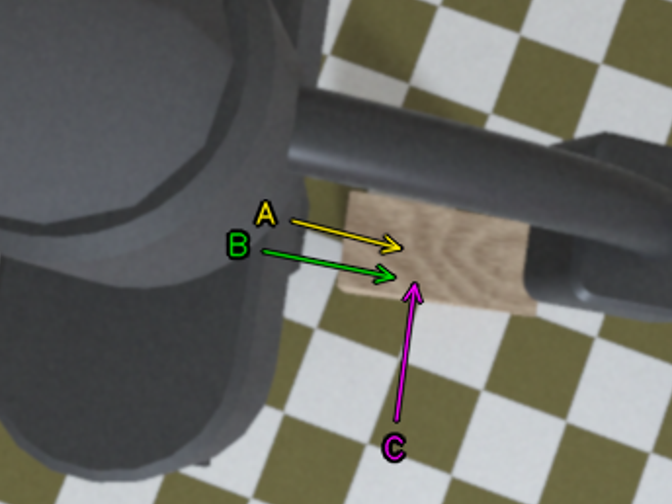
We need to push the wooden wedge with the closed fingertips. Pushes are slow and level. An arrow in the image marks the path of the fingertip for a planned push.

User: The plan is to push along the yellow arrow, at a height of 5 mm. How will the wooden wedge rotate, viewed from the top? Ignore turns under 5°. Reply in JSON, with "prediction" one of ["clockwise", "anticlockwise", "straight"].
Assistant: {"prediction": "straight"}
